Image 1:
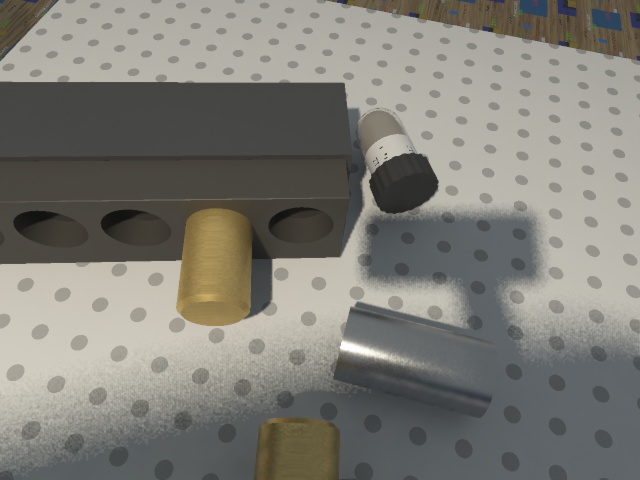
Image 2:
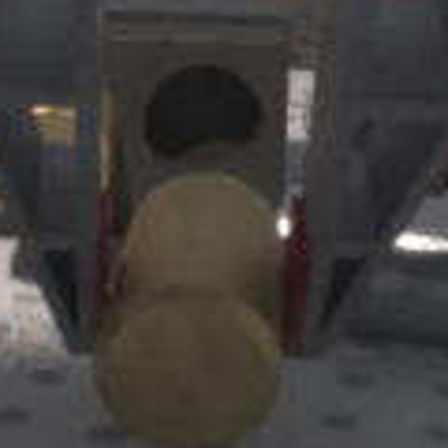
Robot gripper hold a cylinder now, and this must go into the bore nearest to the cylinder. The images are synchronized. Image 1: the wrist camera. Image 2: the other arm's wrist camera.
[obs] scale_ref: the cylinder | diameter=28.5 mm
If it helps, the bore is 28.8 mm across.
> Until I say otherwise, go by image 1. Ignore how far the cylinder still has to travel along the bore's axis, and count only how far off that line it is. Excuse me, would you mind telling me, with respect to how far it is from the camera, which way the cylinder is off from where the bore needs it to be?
Too far from the camera
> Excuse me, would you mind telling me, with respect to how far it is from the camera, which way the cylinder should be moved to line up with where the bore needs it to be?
Nearer the camera
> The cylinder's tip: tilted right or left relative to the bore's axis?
right
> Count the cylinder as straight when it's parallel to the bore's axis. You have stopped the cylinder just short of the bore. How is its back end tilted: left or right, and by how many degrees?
Left, 5°
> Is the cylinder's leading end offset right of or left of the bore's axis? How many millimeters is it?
left, 3 mm
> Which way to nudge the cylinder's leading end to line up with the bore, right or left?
right
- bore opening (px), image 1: [300, 226]
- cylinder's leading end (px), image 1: [299, 423]
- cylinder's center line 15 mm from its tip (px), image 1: [297, 470]
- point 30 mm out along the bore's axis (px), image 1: [303, 287]
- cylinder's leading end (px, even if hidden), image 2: [206, 242]
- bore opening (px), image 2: [203, 123]
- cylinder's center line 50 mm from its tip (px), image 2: [188, 361]
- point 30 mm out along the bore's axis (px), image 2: [208, 157]
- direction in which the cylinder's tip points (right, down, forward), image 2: [0.07, -0.20, 0.98]
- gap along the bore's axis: 82 mm
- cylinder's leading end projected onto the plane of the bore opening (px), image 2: [192, 130]
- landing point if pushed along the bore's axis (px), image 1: [295, 228]
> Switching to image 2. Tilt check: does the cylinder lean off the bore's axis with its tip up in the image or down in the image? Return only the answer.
up
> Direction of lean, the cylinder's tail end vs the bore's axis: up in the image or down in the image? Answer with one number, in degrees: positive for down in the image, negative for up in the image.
2
